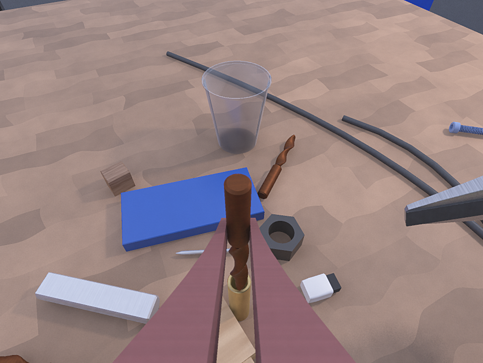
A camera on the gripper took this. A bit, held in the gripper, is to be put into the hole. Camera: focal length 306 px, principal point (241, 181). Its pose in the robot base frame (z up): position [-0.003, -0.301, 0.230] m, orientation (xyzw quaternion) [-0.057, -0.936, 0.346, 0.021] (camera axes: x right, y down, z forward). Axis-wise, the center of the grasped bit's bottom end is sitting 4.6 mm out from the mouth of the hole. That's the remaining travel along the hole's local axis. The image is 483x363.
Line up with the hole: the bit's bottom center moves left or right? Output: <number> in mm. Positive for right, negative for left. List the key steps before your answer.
Bottom at (239, 282), hole at (239, 281)
Gap along the axis ≈ 4.6 mm
Pushed straight in, it lands at (239, 285)
Its miss has a component of 0.0 px right
Scale that way ≈ 1.69 px/mm
Offset = 0.0 / 1.69 = 0.0 mm
Answer: 0.0

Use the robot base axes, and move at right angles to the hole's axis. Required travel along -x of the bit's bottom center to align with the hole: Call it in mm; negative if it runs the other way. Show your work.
Move right ≈ 0.0 mm, along [-0.99, 0.10, 0.00]
Move to the far side ≈ 2.5 mm, along [-0.10, -0.99, 0.00]
x: 0.0 × -0.99 + 2.5 × -0.1 = -0.2 mm
Answer: 0.2

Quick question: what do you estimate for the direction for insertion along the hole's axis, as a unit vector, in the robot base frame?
[0.00, 0.00, -1.00]

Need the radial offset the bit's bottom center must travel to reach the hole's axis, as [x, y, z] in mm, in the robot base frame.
[-0.2, -2.5, 0.0]

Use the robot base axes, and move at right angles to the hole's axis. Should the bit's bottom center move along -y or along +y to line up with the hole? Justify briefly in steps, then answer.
Move right ≈ 0.0 mm, along [-0.99, 0.10, 0.00]
Move to the far side ≈ 2.5 mm, along [-0.10, -0.99, 0.00]
y: 0.0 × 0.1 + 2.5 × -0.99 = -2.5 mm
Answer: -y

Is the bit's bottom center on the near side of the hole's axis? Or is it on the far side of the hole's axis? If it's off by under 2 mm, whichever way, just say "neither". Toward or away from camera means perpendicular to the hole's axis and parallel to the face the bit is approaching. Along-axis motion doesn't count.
Near side

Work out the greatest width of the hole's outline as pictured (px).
17 px

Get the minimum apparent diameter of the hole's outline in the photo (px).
17 px

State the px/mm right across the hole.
1.7

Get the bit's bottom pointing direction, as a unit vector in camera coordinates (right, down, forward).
[0.00, 0.65, 0.76]
